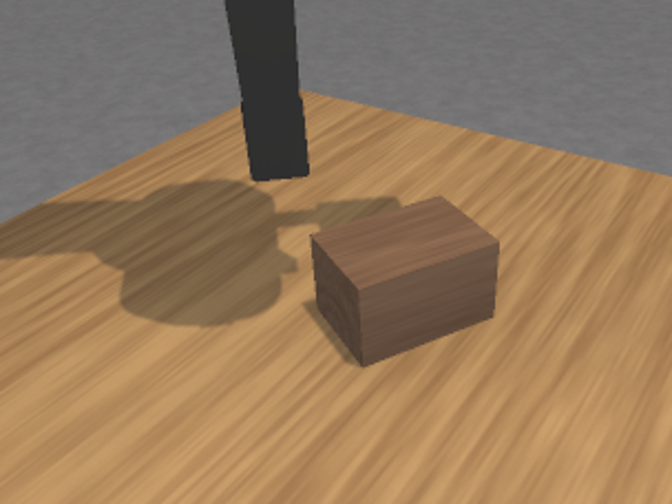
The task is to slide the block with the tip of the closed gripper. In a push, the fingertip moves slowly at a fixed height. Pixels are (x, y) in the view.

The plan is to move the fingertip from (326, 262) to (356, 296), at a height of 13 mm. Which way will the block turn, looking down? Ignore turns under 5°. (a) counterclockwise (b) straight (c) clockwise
a
